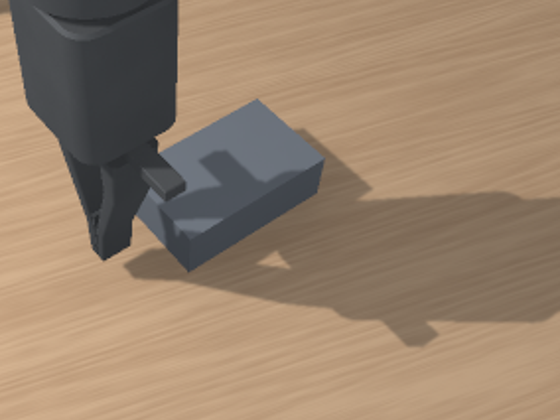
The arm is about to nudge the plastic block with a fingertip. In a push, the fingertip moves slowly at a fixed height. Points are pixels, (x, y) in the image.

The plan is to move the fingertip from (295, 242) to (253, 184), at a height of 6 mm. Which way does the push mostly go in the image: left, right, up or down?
up

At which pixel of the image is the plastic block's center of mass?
(224, 182)

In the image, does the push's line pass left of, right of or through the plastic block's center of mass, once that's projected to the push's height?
Right of it

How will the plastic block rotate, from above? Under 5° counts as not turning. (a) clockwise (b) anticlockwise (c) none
b
